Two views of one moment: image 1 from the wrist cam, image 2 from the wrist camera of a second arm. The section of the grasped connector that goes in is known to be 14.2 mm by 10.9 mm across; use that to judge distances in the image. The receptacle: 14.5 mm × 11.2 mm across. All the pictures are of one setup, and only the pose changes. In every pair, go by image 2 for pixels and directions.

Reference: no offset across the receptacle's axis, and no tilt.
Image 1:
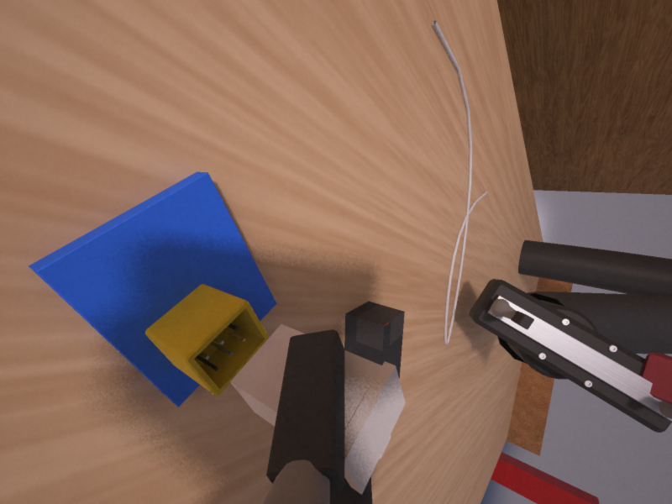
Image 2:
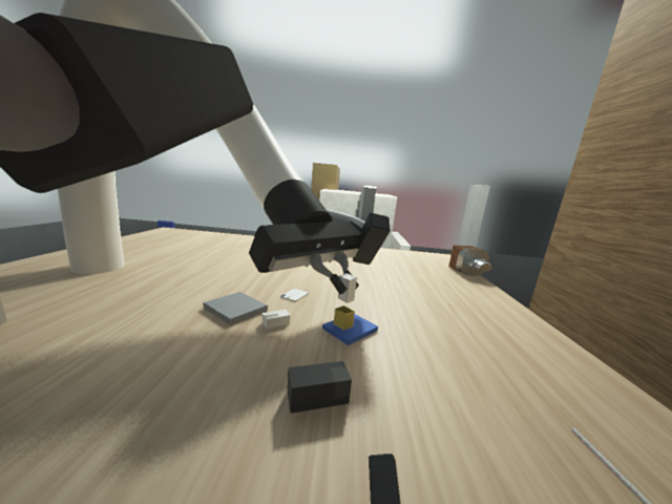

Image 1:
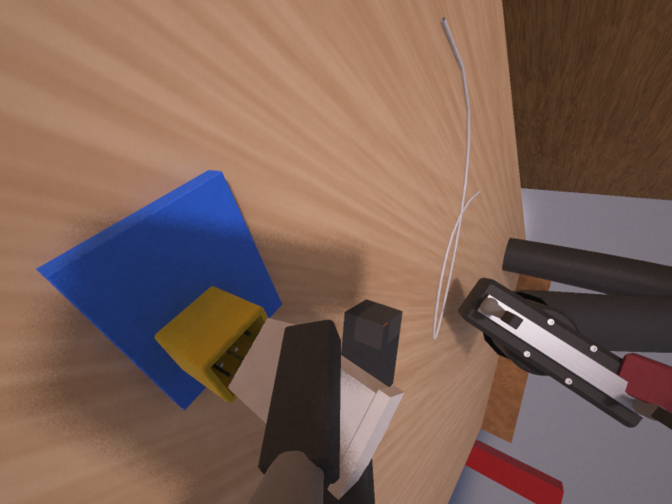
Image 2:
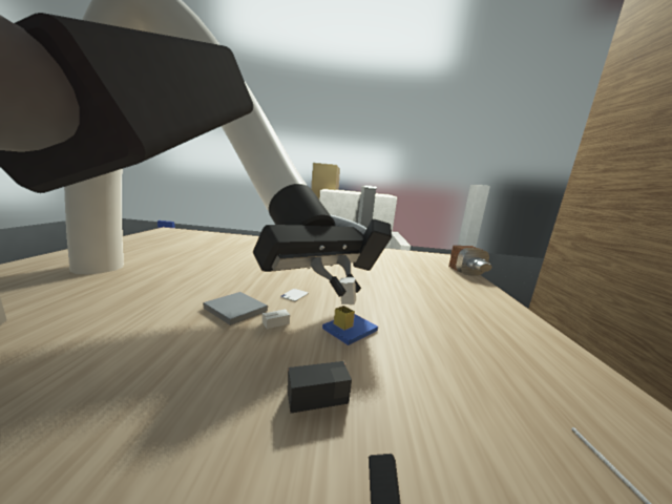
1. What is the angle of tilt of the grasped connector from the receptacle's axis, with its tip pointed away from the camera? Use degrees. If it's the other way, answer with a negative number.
4
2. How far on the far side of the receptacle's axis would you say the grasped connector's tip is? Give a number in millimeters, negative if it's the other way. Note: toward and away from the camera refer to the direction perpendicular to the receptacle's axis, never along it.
3
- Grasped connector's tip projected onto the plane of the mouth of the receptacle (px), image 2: (348, 308)
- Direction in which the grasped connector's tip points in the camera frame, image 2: [0.09, 0.94, 0.34]
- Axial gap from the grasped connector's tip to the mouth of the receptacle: 7 mm

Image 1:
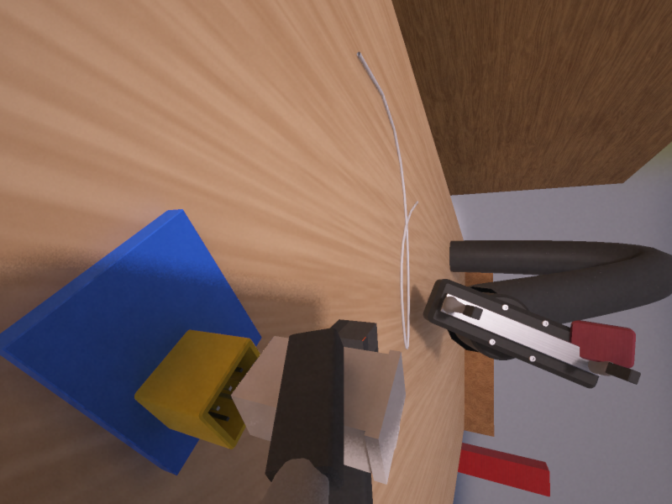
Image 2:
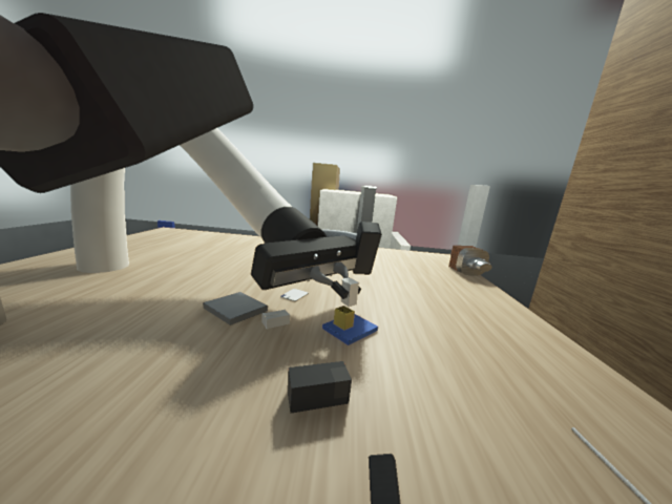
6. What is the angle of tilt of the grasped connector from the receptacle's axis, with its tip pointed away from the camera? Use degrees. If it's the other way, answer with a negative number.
2
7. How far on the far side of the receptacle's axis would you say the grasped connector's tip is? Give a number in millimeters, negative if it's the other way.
3
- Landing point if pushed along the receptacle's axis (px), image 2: (348, 308)
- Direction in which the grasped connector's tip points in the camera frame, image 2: [-0.06, 0.95, 0.31]
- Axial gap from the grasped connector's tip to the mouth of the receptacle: 6 mm

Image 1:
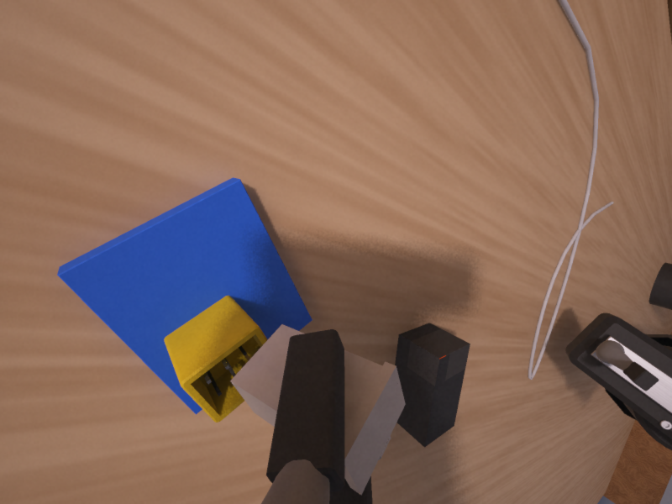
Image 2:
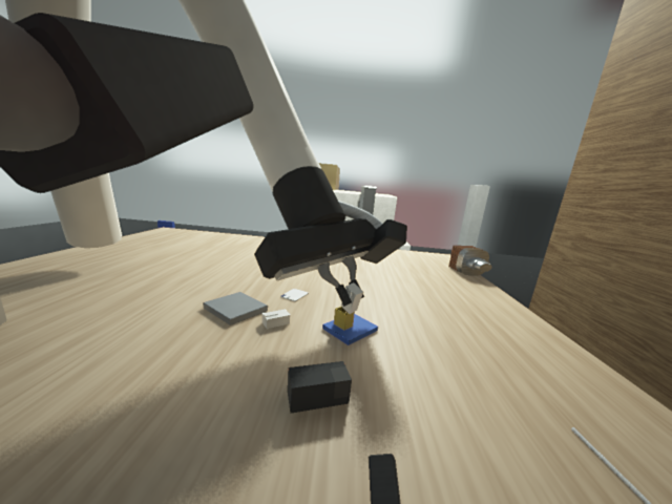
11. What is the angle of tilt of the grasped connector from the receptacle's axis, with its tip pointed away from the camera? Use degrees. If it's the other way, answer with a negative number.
14
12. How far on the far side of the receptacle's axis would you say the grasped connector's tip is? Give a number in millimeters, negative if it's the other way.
-3
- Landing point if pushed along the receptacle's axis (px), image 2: (348, 311)
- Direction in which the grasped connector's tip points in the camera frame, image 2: [-0.22, 0.83, 0.51]
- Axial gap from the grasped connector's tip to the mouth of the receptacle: 4 mm
